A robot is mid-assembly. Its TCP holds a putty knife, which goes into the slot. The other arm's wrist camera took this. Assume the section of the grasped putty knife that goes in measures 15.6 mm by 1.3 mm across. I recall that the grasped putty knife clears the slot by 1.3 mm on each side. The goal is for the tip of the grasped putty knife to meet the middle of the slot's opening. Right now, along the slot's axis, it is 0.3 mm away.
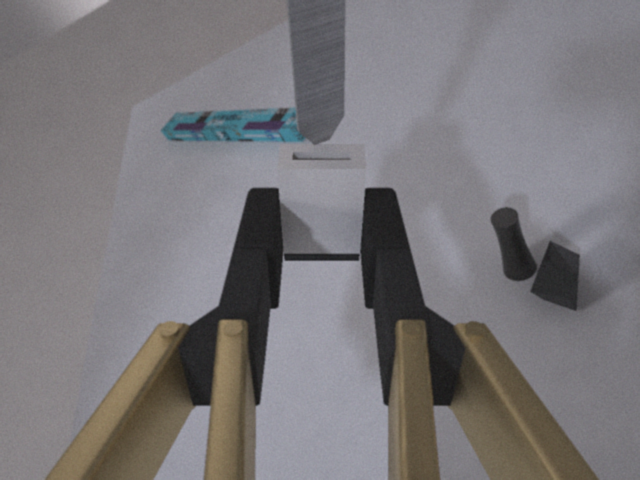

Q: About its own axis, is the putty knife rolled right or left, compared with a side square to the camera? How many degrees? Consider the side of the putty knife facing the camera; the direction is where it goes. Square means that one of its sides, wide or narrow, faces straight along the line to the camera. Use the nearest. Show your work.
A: Across its leading end, its midline runs from (314, 144) to (329, 139)
Square to the camera, that would run from (313, 142) to (330, 141)
So it's rolled about 26° right
Answer: 26° right

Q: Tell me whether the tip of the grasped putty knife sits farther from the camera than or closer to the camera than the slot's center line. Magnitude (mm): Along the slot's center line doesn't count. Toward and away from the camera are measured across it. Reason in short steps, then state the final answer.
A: Leading end at (321, 141), slot at (321, 155)
Gap along the axis ≈ 0.3 mm
Pushed straight in, it lands at (321, 142)
Its miss has a component of 13.1 px farther from the camera
Scale that way ≈ 1.93 px/mm
Offset = 13.1 / 1.93 = 6.8 mm
Answer: 6.8 mm farther

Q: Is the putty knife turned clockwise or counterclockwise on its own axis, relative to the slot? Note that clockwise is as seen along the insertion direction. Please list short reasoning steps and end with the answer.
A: Across its leading end, its midline runs from (314, 144) to (329, 139)
Matched to the slot, that would run from (313, 142) to (330, 141)
So it's rolled about 27° counterclockwise
Answer: Counterclockwise

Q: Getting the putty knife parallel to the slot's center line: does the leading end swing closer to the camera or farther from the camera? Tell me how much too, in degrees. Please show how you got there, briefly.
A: Leading end at (321, 141)
30 mm back along its center line: (318, 60)
If it were straight, that would be at (321, 53)
The difference has a component of 6.3 px closer to the camera
At about 1.77 px/mm, that's 6.3 / 1.77 = 3.6 mm
Its back end leans asin(3.6 / 30) = 7° that way, so its leading end points farther from the camera
Answer: 7° closer

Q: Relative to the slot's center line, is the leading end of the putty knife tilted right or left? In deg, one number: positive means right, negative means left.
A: 2
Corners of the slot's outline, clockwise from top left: (292, 152), (350, 152), (351, 159), (292, 159)
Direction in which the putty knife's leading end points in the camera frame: [0.03, 0.60, 0.80]
